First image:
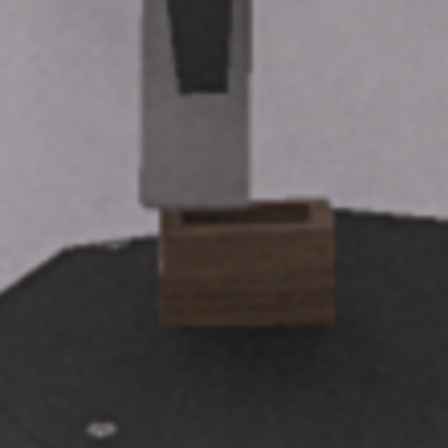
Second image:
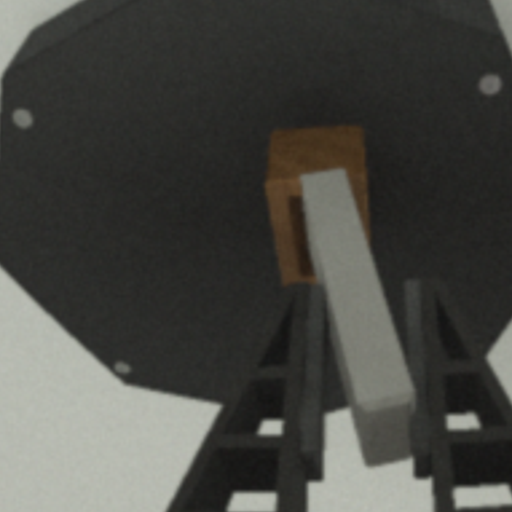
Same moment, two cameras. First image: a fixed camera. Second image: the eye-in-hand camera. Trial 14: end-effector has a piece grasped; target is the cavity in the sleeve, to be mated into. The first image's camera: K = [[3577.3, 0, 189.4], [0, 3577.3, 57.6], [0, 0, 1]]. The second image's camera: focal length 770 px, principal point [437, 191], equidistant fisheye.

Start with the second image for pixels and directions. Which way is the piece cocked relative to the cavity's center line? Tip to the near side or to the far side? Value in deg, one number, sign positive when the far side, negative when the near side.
-1
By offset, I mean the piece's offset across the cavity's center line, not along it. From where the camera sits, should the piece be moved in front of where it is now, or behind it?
behind
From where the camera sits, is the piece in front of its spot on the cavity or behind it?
in front
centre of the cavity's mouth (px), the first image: [246, 214]
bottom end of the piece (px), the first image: [194, 207]
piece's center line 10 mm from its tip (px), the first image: [195, 143]
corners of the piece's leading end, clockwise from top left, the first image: [145, 204], [242, 206], [243, 210], [145, 209]
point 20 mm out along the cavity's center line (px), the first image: [243, 88]
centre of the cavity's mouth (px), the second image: [321, 237]
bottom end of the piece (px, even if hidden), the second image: [325, 206]
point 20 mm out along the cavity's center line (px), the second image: [321, 322]
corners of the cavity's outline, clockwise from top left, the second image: [287, 196], [346, 192], [353, 274], [299, 277]
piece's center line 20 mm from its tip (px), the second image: [348, 292]
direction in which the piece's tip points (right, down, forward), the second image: [-0.28, -0.64, 0.71]
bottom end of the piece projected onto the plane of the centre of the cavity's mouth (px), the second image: [325, 202]
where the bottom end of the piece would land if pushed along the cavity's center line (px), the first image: [194, 213]
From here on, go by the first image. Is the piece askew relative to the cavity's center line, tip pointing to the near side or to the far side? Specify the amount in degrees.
10° to the near side
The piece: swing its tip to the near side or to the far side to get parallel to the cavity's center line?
far side
